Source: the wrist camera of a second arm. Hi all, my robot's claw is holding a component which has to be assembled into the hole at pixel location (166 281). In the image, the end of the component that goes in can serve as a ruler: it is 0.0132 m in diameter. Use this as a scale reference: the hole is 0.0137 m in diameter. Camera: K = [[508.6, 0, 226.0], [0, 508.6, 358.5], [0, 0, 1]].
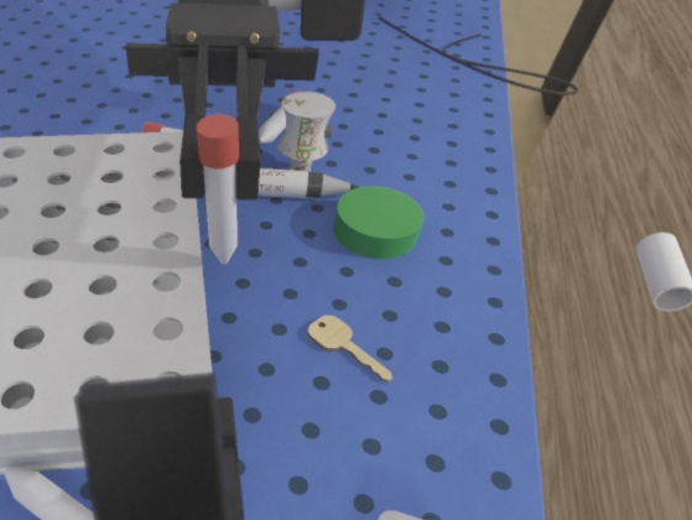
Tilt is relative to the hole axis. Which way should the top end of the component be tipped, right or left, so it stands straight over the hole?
It should be tipped right.
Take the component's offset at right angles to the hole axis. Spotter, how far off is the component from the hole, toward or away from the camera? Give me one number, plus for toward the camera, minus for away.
-11.1 mm
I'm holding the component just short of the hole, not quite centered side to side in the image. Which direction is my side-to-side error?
Rightward.
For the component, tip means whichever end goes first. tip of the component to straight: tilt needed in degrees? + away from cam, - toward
-3°
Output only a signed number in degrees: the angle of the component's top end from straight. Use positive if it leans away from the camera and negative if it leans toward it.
-3
